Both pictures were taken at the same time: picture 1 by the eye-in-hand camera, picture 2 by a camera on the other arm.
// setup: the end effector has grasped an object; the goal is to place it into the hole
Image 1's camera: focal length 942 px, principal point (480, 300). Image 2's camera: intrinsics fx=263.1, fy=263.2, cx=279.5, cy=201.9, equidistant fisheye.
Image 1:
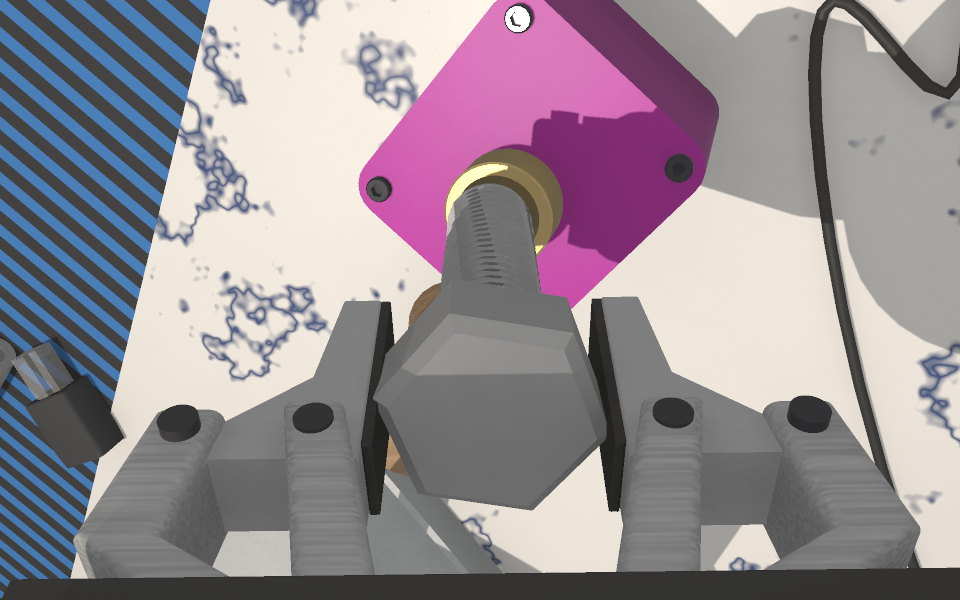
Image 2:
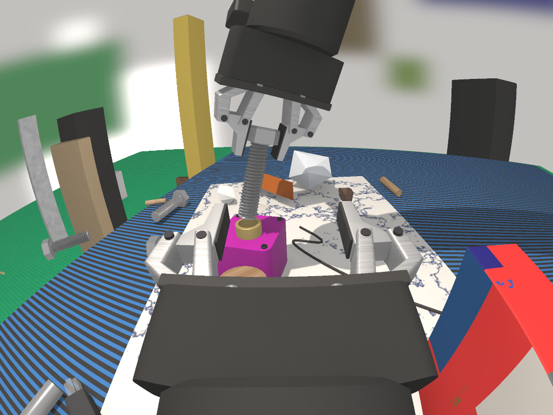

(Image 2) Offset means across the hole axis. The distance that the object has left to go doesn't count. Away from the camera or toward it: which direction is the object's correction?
Toward the camera.
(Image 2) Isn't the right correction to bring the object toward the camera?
Yes
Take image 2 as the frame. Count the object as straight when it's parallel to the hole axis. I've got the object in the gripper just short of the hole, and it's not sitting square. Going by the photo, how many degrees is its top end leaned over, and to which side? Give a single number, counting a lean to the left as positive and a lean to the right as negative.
-15°
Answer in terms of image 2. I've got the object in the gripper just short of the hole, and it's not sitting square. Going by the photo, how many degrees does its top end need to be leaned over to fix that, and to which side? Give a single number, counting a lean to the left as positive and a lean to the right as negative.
15°
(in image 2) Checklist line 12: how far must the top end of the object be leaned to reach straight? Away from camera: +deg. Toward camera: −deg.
-5°
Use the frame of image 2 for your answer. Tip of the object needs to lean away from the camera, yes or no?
Yes
